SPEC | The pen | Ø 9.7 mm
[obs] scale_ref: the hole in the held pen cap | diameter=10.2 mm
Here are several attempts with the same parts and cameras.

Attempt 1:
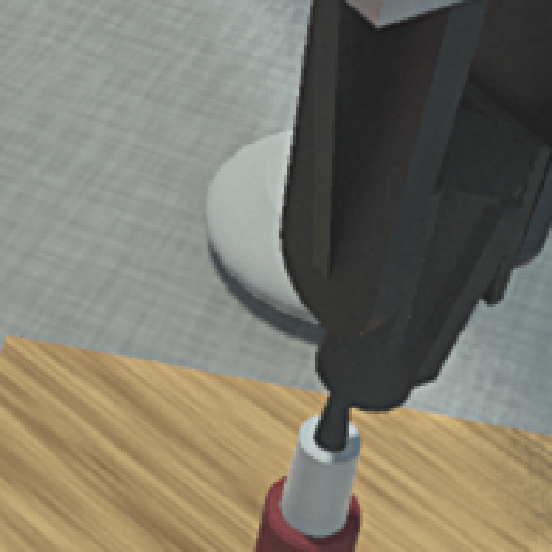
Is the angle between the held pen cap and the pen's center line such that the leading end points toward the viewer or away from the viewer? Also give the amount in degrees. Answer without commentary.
4 degrees away

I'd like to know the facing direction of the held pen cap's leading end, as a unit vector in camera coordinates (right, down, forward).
[-0.16, 0.70, 0.70]

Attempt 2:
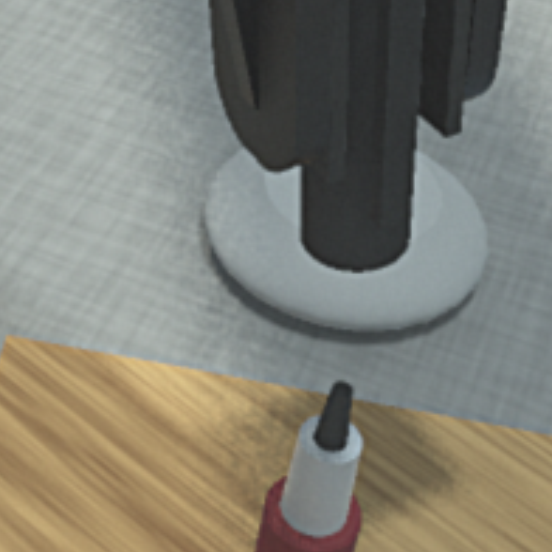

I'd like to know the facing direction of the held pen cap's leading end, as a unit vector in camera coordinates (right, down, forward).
[0.08, 0.79, 0.61]
